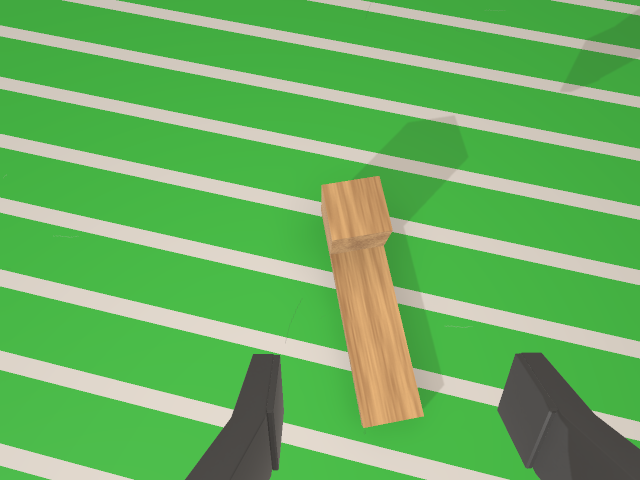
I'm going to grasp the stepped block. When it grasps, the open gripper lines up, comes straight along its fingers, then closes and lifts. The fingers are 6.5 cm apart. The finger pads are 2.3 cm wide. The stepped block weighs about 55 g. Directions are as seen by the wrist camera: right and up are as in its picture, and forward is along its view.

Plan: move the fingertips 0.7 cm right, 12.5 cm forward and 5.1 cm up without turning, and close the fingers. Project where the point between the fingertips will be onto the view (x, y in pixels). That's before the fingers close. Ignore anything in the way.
(365, 224)

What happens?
It's held firmly, and lifts cleanly.
